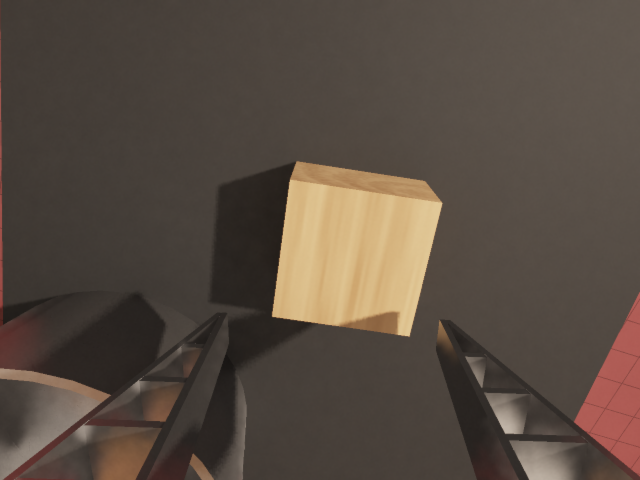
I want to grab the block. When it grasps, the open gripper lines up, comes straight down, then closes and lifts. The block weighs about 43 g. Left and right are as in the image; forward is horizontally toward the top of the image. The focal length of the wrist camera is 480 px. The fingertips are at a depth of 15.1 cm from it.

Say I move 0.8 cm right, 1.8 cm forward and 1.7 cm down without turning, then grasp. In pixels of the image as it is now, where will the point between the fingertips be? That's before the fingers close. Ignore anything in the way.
(355, 257)

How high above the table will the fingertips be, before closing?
2.7 cm

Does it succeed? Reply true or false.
true

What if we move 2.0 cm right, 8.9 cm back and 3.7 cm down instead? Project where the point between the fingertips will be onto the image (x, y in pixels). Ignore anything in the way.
(374, 462)

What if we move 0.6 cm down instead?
(332, 321)
